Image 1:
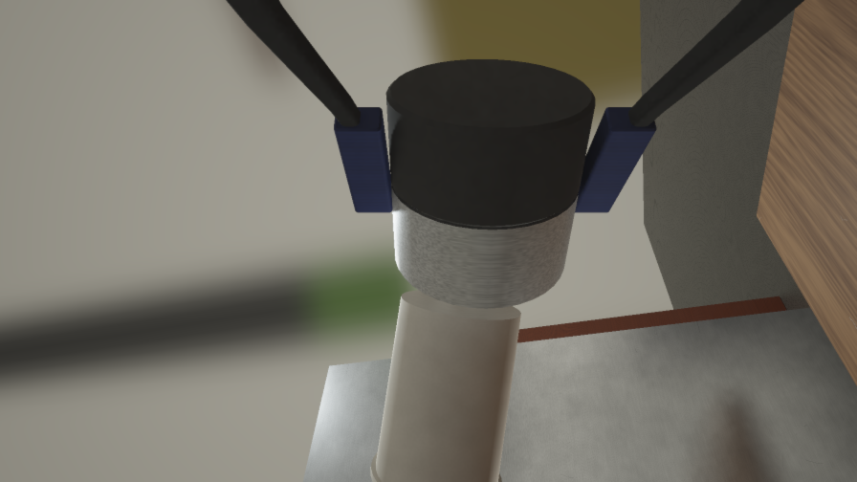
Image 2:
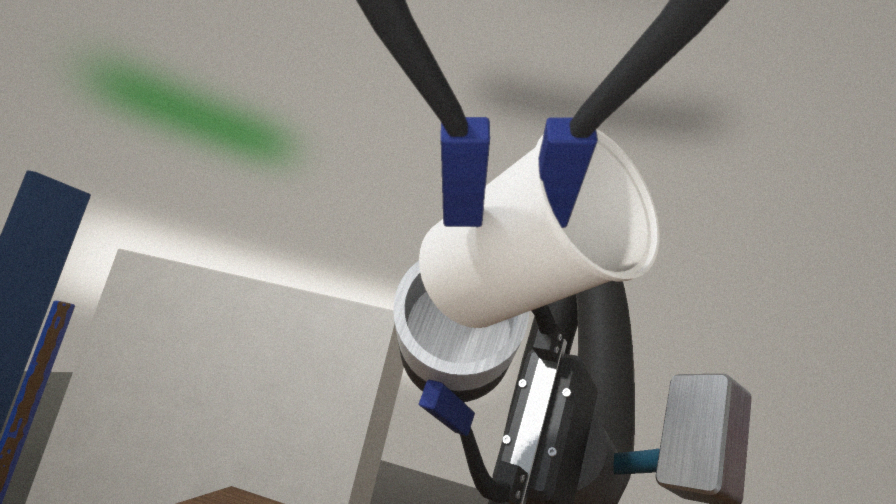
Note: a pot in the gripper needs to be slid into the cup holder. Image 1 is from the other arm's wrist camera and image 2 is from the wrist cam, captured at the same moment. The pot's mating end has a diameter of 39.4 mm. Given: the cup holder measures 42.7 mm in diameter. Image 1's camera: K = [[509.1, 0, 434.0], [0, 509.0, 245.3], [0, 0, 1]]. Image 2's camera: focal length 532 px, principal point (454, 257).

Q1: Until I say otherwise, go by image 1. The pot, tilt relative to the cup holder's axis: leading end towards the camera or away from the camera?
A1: away

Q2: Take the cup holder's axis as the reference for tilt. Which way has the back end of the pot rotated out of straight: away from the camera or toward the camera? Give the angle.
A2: Toward the camera, 31°

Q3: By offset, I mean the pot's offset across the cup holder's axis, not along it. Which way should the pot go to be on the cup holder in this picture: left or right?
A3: right

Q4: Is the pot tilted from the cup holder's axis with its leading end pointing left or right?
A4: right

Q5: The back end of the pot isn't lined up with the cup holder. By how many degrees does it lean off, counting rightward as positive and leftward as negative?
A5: -5°

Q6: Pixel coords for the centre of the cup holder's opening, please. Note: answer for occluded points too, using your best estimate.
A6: (479, 250)

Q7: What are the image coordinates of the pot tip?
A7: (460, 303)

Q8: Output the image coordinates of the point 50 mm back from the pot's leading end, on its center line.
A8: (439, 448)

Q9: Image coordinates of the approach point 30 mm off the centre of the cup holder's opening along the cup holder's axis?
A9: (474, 322)

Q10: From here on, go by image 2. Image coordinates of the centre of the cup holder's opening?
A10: (461, 307)

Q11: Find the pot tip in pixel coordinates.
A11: (468, 271)

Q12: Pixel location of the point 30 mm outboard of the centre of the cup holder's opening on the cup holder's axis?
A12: (466, 273)

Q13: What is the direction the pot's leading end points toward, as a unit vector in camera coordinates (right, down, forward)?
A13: [-0.56, 0.34, 0.76]

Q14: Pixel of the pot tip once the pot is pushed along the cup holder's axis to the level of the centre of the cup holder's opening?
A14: (465, 296)

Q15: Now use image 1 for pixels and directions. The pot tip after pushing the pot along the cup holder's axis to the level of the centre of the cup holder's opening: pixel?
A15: (463, 250)
